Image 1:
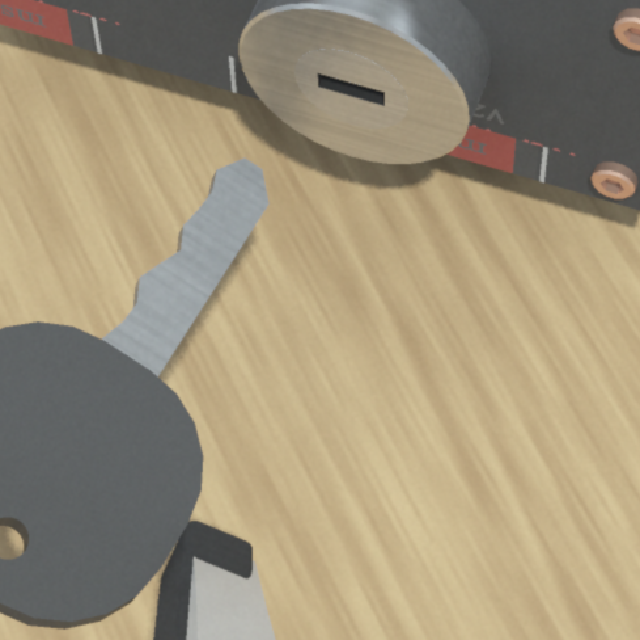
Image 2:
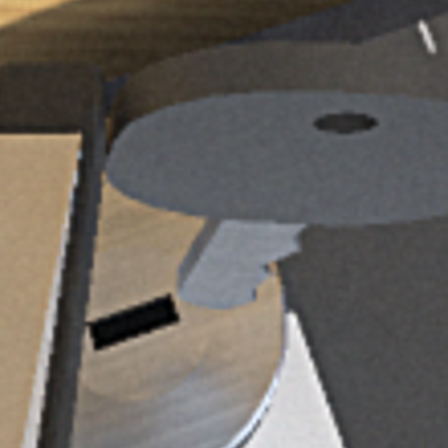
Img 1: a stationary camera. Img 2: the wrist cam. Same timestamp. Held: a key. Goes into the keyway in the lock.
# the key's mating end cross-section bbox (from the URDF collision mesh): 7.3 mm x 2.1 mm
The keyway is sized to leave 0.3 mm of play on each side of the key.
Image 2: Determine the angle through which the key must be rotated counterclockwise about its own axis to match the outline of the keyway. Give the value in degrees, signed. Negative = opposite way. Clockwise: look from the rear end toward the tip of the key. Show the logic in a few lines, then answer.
Across its tip, its midline runs from [201, 294] to [228, 296]
Matched to the keyway, that would run from [202, 299] to [227, 291]
So it's rolled about 20° clockwise
Answer: 20
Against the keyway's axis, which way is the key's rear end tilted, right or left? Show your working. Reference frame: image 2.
Tip at [215, 295]
50 mm back along its center line: [352, 87]
If it were straight, that would be at [255, 108]
The difference has a component of 98.4 px right
At about 16.31 px/mm, that's 98.4 / 16.31 = 6.0 mm
Its rear end leans asin(6.0 / 50) = 7° that way, so its tip points left
Answer: Right
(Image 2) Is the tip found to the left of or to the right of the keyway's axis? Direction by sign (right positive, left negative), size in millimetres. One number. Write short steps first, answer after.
Tip at [215, 295], keyway at [133, 322]
Gap along the axis ≈ 15.3 mm
Pushed straight in, it lands at [206, 335]
Its miss has a component of 73.4 px right
Scale that way ≈ 11.54 px/mm
Offset = 73.4 / 11.54 = 6.4 mm
Answer: 6.4
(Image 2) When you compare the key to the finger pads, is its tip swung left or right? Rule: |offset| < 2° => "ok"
Left
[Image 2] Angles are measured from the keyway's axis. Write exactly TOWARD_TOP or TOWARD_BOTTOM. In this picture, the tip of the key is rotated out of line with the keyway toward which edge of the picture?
TOWARD_BOTTOM
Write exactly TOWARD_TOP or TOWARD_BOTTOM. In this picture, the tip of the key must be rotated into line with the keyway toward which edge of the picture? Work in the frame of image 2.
TOWARD_TOP
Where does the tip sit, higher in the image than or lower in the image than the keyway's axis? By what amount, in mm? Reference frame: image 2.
Lower, 1.0 mm
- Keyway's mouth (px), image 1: [351, 89]
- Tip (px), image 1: [250, 167]
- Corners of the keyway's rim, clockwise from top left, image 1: [317, 72], [384, 91], [384, 106], [318, 86]
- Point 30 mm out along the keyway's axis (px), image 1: [250, 312]
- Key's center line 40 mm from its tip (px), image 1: [49, 474]
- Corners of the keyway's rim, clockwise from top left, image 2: [85, 322], [171, 292], [181, 321], [95, 352]
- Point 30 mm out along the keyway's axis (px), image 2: [140, 235]
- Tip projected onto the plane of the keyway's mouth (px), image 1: [302, 58]
